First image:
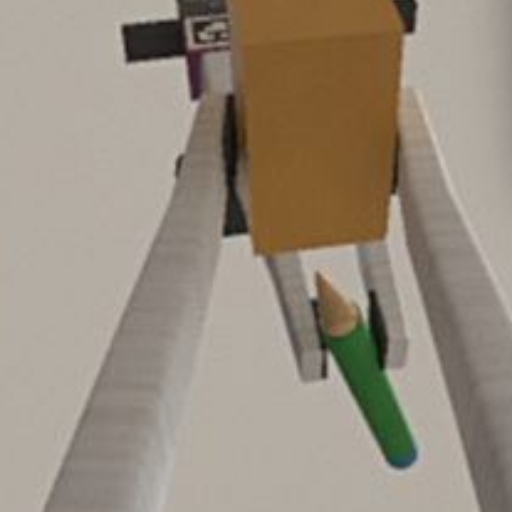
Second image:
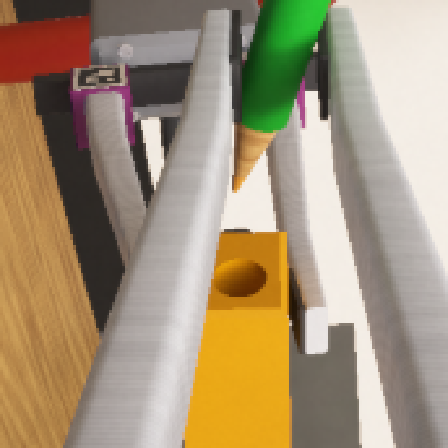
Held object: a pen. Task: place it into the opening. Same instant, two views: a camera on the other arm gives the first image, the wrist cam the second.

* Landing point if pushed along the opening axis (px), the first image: [318, 193]
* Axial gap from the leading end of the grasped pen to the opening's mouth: 21.3 mm
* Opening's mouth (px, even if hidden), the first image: [318, 192]

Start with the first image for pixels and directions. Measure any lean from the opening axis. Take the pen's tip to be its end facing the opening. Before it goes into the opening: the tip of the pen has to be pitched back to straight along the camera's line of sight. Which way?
Away from the lens

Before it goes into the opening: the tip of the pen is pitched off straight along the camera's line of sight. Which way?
Toward the lens
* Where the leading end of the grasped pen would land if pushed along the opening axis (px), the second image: [239, 277]
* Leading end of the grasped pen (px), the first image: [317, 272]

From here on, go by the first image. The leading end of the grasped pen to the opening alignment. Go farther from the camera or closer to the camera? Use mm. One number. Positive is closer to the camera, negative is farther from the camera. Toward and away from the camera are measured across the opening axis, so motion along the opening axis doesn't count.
-0.2
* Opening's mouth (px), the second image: [239, 277]
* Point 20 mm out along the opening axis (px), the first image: [316, 267]
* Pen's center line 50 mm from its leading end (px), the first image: [367, 381]
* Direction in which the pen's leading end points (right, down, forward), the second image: [-0.24, 0.75, 0.62]
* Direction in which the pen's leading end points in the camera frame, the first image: [-0.26, -0.61, -0.75]
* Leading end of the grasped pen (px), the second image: [234, 191]
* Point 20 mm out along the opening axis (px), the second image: [234, 197]
